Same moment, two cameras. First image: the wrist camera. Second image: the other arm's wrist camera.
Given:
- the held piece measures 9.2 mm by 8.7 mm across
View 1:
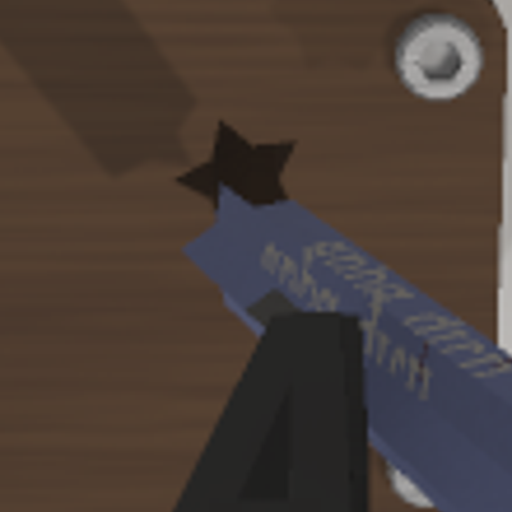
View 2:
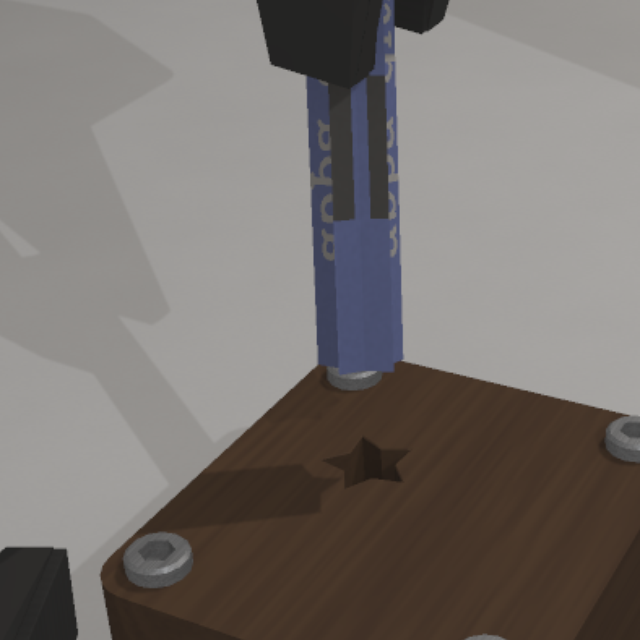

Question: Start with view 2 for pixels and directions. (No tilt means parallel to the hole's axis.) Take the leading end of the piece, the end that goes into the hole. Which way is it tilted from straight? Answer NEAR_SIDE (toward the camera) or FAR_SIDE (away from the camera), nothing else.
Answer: NEAR_SIDE

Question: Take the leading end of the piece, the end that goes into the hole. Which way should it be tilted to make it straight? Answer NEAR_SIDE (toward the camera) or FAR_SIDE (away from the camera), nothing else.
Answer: FAR_SIDE
